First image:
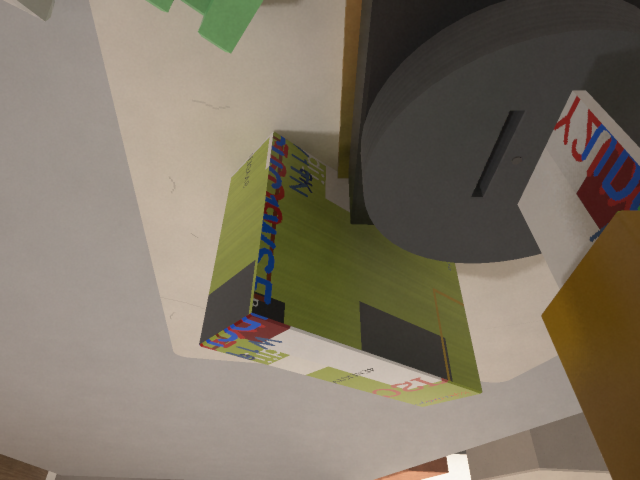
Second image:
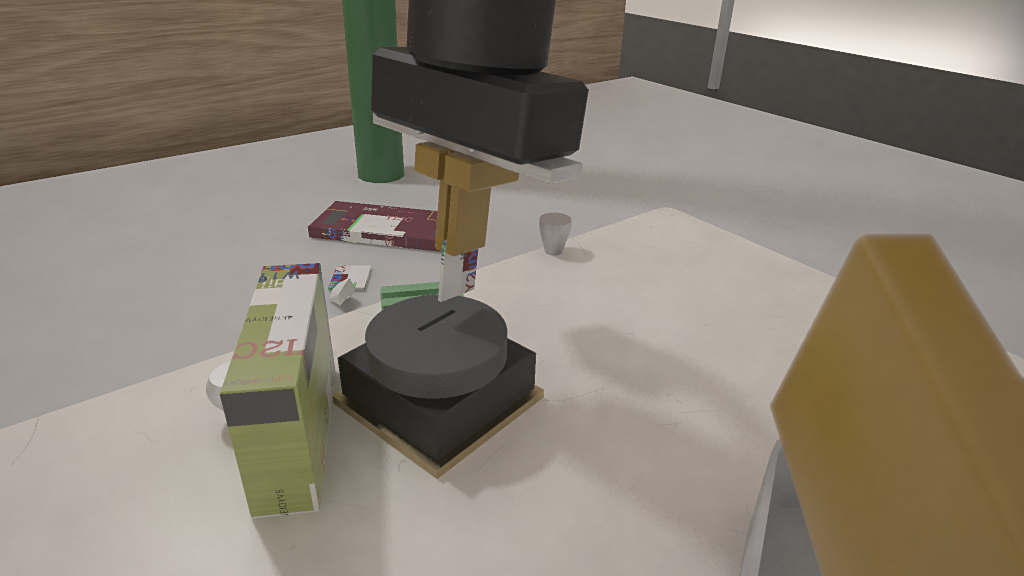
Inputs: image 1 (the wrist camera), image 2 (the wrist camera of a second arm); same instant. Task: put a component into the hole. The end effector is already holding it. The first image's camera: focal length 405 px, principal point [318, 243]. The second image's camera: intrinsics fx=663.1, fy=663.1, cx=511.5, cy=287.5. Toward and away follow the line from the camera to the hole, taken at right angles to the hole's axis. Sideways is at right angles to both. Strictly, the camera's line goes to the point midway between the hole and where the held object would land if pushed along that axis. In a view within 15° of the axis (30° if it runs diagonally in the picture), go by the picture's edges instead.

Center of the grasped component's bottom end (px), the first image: [547, 153]
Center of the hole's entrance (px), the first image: [495, 159]
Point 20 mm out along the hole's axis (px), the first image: [520, 233]
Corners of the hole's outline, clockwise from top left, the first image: [510, 111], [525, 111], [483, 197], [471, 197]
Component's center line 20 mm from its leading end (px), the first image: [599, 233]
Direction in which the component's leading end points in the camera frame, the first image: [0.00, -0.73, 0.68]
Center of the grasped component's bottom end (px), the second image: [456, 295]
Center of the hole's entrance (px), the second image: [437, 319]
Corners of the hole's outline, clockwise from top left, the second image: [417, 328], [452, 309], [456, 311], [421, 330]
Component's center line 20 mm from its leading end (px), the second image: [459, 259]
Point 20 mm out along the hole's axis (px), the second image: [435, 285]
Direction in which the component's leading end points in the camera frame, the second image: [-0.12, 0.90, 0.42]
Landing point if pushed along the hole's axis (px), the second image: [456, 312]
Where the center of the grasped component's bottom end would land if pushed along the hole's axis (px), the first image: [529, 115]

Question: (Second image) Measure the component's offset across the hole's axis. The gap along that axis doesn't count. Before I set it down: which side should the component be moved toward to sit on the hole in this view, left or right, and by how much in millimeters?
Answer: Left, 10.1 millimeters

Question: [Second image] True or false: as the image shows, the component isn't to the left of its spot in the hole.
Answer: True

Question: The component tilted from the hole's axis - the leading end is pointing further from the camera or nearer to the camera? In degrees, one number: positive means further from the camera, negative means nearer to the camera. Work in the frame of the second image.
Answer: -4

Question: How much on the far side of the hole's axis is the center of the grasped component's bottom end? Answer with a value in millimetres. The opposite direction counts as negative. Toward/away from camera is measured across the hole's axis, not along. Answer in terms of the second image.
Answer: +5.9

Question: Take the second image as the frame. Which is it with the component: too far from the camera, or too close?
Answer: Too far from the camera, 5.9 mm.

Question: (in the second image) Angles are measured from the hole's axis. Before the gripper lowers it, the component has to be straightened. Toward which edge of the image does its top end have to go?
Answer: Left

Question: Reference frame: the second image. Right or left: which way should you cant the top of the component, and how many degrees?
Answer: Left, 6 degrees
